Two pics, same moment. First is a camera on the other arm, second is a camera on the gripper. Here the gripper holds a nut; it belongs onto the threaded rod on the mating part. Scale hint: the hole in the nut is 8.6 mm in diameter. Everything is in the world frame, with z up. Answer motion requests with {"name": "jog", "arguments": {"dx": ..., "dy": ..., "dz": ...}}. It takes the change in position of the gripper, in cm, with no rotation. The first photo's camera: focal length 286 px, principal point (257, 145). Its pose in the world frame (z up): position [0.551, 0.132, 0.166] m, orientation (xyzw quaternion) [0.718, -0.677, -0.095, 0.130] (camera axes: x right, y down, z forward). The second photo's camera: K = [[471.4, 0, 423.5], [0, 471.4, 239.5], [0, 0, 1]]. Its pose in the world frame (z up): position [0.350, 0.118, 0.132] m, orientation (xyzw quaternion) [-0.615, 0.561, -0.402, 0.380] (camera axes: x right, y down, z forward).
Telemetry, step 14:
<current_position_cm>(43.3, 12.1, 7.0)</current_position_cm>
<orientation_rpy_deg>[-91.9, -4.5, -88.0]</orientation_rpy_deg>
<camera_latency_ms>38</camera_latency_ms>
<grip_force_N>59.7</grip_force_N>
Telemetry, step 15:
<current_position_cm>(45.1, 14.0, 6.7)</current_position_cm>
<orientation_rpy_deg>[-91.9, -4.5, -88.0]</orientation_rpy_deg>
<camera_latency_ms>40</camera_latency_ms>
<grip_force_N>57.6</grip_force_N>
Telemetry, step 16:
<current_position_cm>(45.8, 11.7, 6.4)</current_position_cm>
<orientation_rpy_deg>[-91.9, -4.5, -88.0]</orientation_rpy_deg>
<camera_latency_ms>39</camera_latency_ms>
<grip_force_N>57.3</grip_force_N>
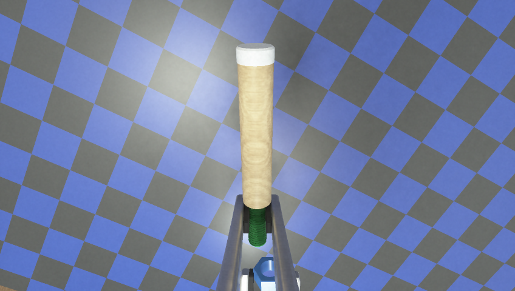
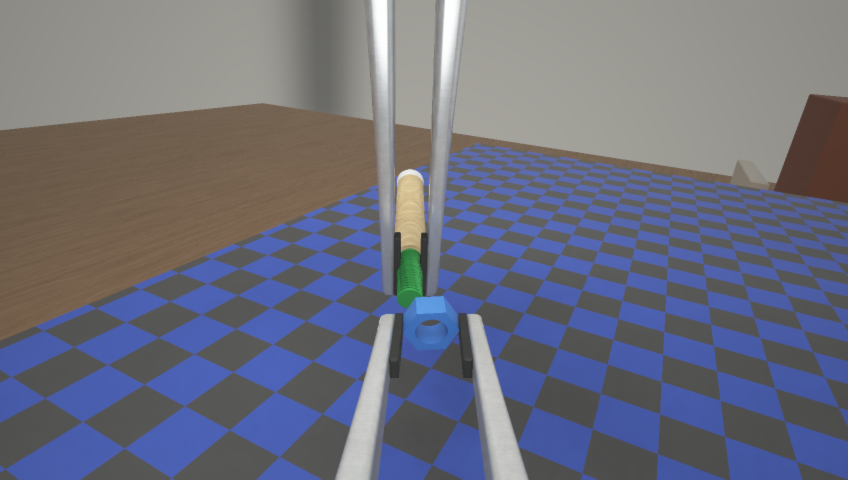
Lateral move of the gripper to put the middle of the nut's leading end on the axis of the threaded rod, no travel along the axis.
{"name": "jog", "arguments": {"dx": 0.0, "dy": 0.5, "dz": -0.5}}
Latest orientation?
[-91.9, -4.5, -88.0]
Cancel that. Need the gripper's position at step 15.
(45.1, 14.0, 6.7)
